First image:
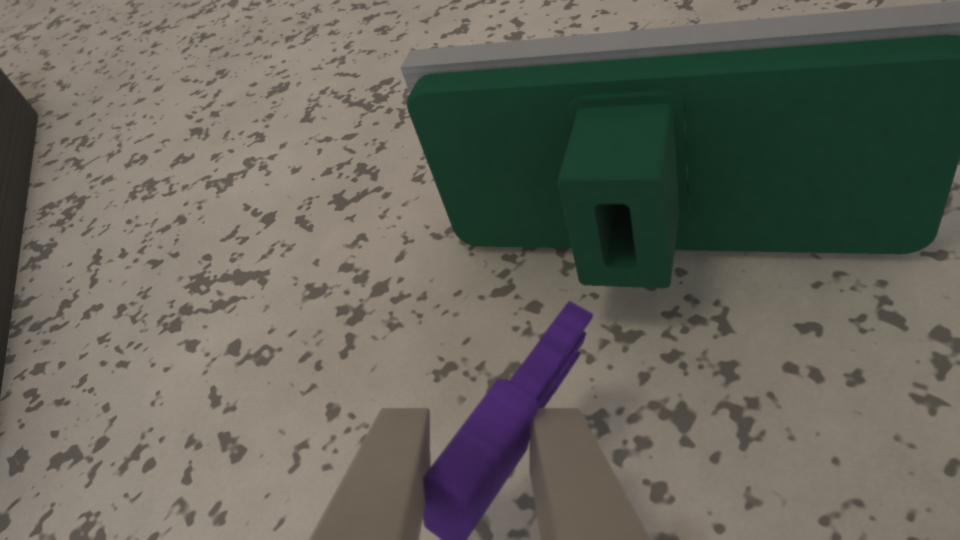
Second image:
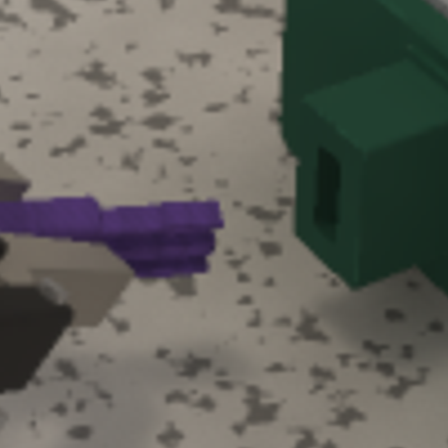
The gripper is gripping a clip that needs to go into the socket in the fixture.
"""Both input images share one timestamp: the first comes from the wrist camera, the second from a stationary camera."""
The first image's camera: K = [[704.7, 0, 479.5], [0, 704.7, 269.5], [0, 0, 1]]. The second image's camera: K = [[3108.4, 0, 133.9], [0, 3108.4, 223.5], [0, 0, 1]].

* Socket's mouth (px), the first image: [616, 237]
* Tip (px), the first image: [574, 329]
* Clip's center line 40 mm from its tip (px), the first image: [449, 505]
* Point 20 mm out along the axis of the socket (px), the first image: [600, 318]
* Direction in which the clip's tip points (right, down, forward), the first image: [0.55, -0.63, 0.54]
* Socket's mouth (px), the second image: [327, 195]
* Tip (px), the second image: [212, 236]
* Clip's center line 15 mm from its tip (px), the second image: [126, 242]
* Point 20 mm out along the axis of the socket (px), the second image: [227, 232]
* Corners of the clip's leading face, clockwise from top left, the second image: [217, 199], [224, 224], [208, 273], [201, 248]
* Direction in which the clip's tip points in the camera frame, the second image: [0.97, -0.07, 0.25]
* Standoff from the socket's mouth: 19.1 mm
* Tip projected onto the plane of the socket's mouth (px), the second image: [306, 201]
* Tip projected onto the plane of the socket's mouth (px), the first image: [590, 254]

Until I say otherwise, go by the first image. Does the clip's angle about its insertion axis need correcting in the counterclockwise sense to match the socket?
Yes.

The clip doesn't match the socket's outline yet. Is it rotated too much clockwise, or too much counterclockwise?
It's rotated too much clockwise.

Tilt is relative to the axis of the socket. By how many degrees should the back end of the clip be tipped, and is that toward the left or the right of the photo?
19°, toward the right.

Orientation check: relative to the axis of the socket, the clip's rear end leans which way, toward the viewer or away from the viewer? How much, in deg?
0°

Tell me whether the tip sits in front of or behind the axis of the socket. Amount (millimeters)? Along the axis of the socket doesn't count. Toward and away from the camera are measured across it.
Behind, 6.3 mm

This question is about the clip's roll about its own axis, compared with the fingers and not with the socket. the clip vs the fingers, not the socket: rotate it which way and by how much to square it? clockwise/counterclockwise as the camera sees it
counterclockwise, 4°

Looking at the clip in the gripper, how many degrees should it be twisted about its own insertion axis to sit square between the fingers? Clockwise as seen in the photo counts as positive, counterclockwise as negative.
-4°

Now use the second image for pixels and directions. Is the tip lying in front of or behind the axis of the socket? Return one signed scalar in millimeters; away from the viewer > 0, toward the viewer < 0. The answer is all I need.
+7.5

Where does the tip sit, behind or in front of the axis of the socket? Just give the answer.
Behind
